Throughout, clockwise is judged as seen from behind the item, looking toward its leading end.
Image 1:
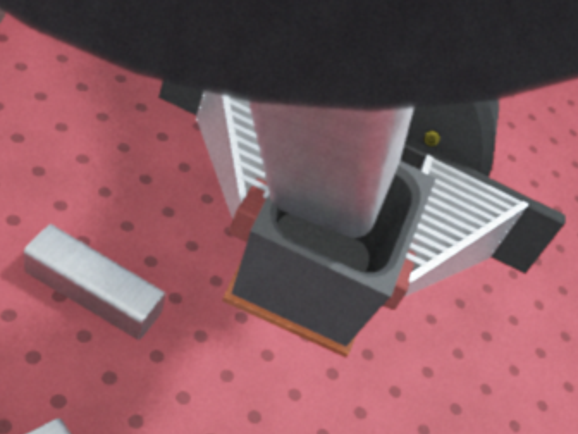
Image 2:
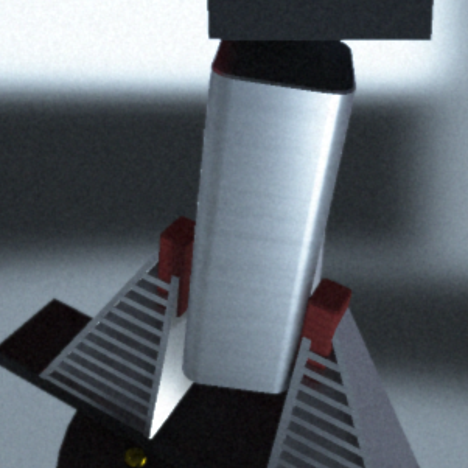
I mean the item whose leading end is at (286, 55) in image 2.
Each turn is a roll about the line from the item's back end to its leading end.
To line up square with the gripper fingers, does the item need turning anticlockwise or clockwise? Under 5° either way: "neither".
anticlockwise
